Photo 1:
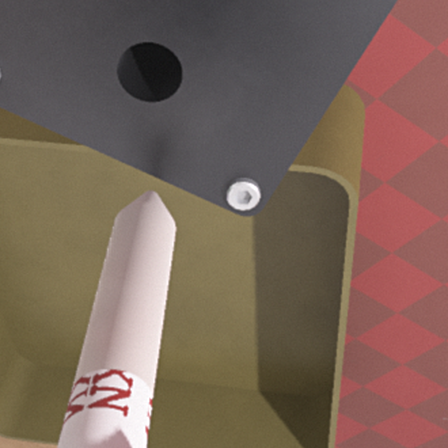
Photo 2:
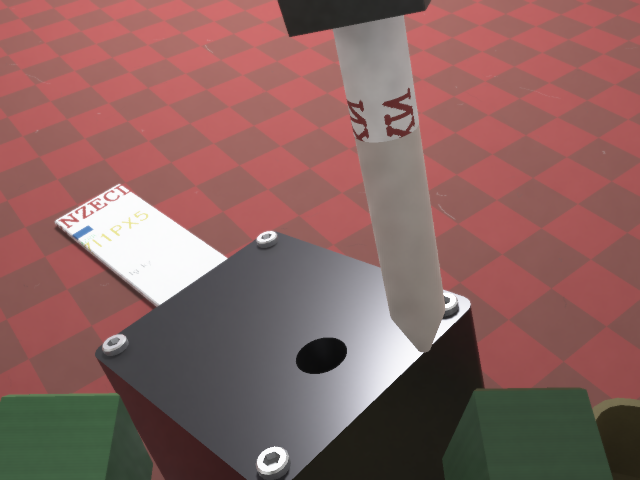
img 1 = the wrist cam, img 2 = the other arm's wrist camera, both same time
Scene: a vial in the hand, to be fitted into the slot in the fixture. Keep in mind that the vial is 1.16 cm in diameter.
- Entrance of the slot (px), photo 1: (149, 72)
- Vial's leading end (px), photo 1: (150, 196)
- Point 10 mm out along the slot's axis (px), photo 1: (142, 95)
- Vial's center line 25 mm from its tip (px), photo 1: (135, 278)
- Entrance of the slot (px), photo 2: (321, 355)
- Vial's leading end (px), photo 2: (424, 348)
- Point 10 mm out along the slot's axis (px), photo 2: (310, 322)
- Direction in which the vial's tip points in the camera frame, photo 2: [0.21, 0.84, 0.50]
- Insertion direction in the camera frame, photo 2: [0.25, 0.83, 0.50]
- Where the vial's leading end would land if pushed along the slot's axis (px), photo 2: (426, 360)
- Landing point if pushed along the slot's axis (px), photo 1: (153, 186)
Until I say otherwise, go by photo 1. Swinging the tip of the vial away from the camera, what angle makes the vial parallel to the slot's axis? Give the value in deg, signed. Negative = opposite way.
+2
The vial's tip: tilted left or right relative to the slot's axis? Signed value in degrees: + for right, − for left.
-1
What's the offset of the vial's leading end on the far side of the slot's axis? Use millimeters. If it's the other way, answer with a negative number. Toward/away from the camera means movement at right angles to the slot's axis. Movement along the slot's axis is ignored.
+24.6
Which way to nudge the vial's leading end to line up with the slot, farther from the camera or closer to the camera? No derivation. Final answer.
Closer
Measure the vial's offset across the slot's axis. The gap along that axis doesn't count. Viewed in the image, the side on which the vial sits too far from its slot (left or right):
Right
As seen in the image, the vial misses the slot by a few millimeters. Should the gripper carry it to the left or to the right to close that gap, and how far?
To the left, 6.4 mm
